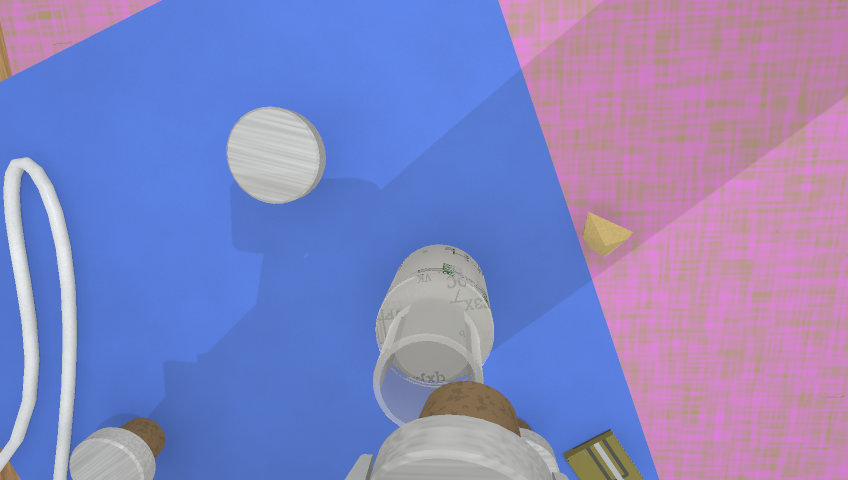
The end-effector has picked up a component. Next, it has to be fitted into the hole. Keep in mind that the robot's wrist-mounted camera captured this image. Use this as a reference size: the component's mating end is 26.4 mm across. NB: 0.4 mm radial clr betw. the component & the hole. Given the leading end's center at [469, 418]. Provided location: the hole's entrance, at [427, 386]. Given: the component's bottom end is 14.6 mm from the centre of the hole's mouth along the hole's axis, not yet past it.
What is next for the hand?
Tilt the component's back end 6° right and 11° to the near side, pivoting on its leading end. Shift the component 11.2 mm left and 0.8 mm to the far side. Then push it straight in.
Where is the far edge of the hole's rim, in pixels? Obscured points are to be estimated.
[426, 429]
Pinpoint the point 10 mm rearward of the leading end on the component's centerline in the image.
[465, 451]
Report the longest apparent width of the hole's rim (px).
97 px
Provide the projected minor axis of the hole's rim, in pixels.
87 px
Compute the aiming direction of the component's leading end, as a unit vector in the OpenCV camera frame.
[0.18, -0.38, 0.91]
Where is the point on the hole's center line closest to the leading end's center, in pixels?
[423, 418]
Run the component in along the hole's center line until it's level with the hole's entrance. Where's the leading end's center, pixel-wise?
[468, 386]
